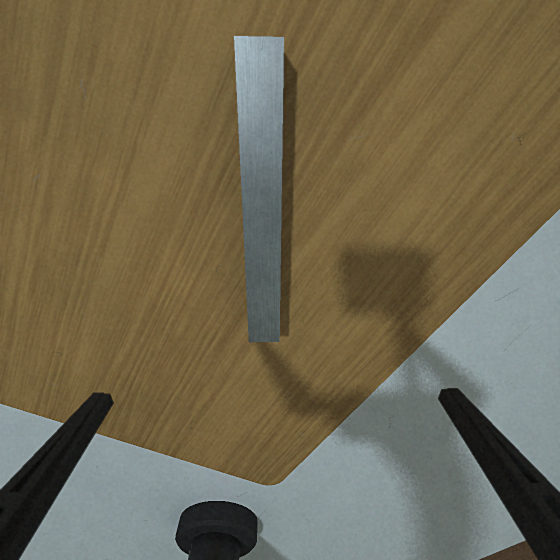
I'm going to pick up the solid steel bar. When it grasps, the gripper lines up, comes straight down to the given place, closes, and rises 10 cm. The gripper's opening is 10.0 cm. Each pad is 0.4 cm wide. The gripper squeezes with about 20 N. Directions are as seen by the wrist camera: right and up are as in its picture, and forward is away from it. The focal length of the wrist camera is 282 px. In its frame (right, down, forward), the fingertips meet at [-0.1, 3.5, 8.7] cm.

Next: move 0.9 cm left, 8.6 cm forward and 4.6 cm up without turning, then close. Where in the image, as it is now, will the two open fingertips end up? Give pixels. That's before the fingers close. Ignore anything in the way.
[181, 263] and [344, 262]

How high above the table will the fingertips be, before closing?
0.8 cm

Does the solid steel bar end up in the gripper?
Yes
